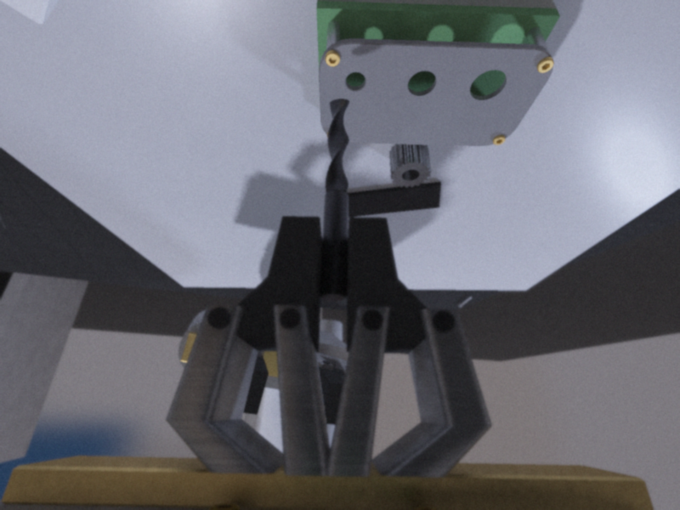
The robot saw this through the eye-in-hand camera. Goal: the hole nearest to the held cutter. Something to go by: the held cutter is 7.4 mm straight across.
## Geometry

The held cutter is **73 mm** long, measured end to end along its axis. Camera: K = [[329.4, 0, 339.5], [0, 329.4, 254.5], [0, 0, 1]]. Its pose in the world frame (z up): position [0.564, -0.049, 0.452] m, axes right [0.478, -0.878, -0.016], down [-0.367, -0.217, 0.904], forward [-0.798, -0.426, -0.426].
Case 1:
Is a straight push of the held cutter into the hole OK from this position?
Not yet. Move the held cutter 6.0 mm right and 5.5 mm farther from the camera. Then slide it straight in.
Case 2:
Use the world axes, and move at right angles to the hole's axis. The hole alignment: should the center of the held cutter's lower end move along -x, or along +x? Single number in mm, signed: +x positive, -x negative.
-1.8
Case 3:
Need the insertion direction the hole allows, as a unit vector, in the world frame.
[0.00, 0.00, -1.00]
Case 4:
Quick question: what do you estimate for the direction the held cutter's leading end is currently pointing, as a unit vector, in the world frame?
[0.00, -0.01, -1.00]
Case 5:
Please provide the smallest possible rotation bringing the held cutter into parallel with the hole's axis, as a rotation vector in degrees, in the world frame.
[0, 0, 0]
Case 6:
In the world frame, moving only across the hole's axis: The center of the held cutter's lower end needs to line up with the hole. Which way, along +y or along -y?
-y
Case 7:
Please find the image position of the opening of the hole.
(355, 81)
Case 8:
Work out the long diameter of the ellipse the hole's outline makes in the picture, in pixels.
20 px
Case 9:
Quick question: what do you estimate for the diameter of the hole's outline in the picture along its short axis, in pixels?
18 px
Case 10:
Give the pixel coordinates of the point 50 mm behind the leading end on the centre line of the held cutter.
(335, 222)
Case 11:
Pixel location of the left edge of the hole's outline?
(345, 81)
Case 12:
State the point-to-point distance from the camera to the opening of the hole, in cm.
14.8 cm
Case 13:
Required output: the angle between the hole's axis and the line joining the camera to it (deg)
37 degrees
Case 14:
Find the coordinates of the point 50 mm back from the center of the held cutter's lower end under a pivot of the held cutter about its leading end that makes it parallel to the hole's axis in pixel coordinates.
(336, 222)
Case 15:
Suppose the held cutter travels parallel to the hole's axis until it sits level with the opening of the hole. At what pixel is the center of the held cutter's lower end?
(340, 69)
